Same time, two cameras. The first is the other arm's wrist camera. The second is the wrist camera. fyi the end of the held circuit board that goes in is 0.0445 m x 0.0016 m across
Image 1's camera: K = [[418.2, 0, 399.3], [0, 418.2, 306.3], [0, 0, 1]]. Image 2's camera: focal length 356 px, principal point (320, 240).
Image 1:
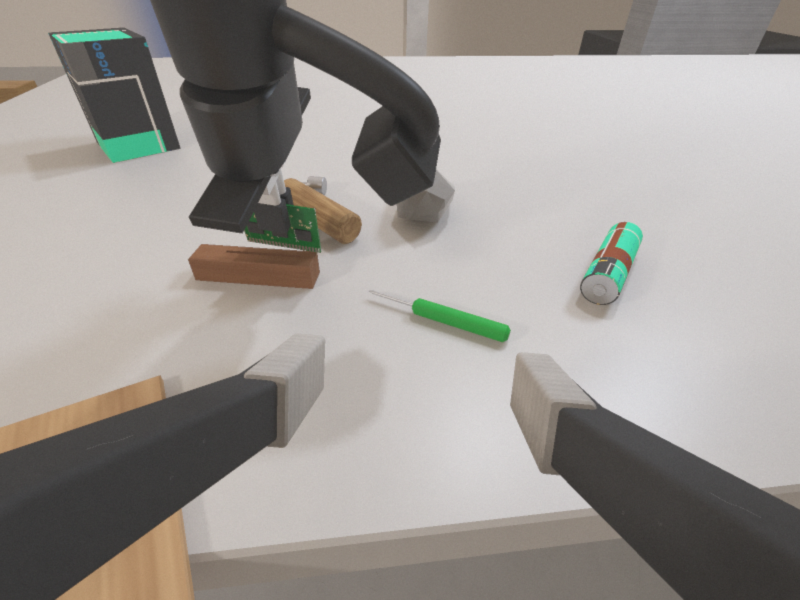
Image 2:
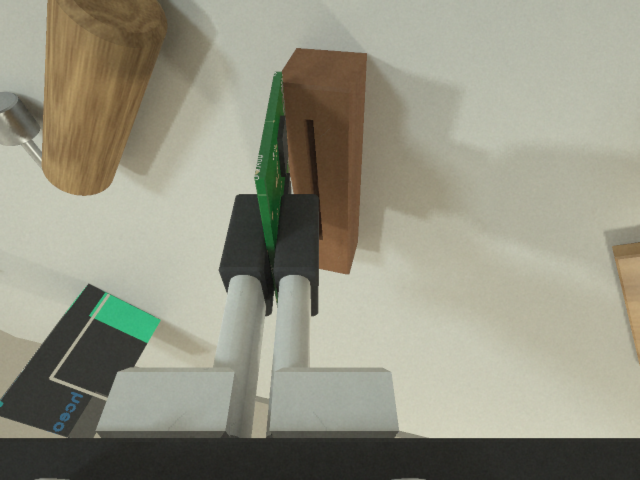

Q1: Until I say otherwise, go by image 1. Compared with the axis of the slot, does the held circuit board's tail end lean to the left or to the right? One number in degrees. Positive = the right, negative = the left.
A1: -3

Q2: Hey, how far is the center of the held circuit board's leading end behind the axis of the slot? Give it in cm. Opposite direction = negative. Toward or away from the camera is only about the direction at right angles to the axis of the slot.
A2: +0.09

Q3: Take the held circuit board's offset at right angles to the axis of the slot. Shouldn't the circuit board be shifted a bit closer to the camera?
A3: Yes

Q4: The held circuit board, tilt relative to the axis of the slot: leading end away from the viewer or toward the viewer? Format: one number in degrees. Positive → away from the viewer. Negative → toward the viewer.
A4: +16

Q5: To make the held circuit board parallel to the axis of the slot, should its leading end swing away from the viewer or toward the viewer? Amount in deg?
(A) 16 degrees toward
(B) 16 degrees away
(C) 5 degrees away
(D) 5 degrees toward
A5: A

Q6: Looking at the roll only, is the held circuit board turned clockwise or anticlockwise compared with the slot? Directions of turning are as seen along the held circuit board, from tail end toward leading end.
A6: Clockwise
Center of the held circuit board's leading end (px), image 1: (284, 246)
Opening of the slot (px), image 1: (263, 253)
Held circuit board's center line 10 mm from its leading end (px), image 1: (281, 234)
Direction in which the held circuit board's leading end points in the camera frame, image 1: [-0.06, 0.55, 0.83]
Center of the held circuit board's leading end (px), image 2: (286, 160)
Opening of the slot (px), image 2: (315, 190)
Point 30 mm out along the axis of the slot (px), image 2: (279, 282)
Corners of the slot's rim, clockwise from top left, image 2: (303, 118), (313, 120), (323, 240), (316, 239)
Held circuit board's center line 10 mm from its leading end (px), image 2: (283, 186)
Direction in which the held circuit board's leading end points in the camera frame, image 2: [0.00, -0.76, 0.66]
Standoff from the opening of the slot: 0.21 cm
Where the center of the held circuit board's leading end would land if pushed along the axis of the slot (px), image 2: (288, 155)
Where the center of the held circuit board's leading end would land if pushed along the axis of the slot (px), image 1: (285, 249)
